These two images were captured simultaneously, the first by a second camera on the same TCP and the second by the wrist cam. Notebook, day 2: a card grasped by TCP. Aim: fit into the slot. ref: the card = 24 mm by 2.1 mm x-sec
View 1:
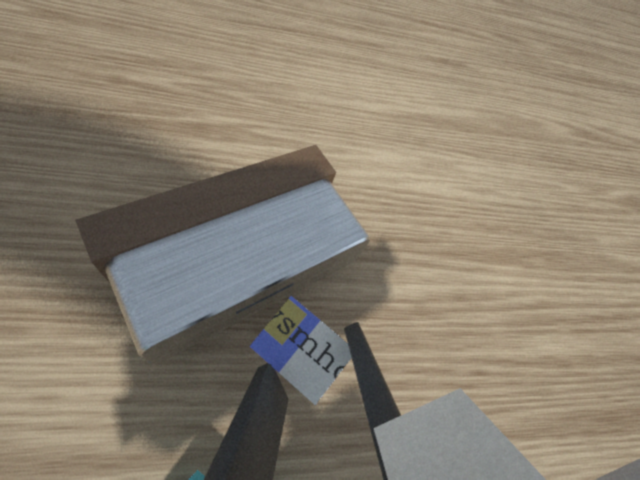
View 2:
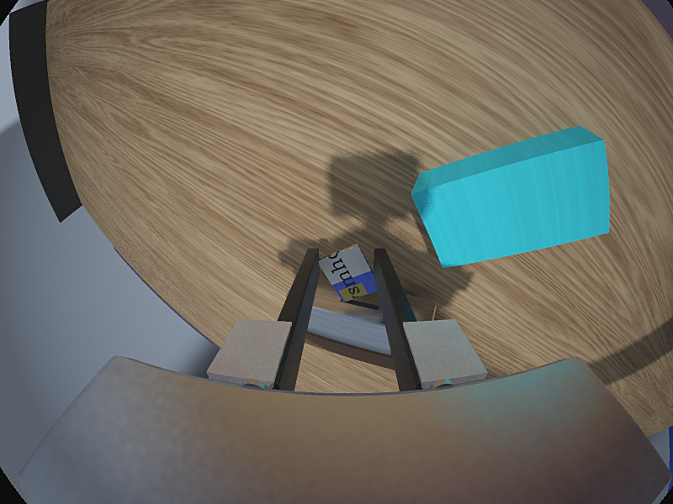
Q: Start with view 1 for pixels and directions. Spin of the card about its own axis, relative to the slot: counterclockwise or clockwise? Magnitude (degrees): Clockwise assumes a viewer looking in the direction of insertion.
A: 23 degrees counterclockwise
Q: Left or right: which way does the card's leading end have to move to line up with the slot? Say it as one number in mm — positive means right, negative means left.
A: +2.5
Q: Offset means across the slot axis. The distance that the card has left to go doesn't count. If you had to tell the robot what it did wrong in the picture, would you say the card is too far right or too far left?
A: I'd say it's too far left.
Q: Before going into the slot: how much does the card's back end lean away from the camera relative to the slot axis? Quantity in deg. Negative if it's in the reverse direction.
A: +4
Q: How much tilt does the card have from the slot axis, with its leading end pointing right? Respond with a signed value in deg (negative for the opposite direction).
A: -19
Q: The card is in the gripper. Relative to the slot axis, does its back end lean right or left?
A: right
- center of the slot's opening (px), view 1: (265, 297)
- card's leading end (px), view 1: (271, 320)
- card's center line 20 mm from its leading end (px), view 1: (311, 355)
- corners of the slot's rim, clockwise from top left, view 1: (235, 311), (294, 282), (293, 285), (235, 314)
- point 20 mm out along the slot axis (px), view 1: (291, 343)
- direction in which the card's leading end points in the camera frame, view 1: [-0.77, -0.62, 0.15]
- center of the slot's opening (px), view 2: (359, 303)
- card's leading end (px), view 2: (361, 295)
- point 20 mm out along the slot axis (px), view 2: (355, 280)
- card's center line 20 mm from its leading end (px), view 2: (346, 269)
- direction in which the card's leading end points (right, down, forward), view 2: [0.44, 0.79, 0.42]
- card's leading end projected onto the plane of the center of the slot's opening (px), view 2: (363, 304)
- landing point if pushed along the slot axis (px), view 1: (260, 300)
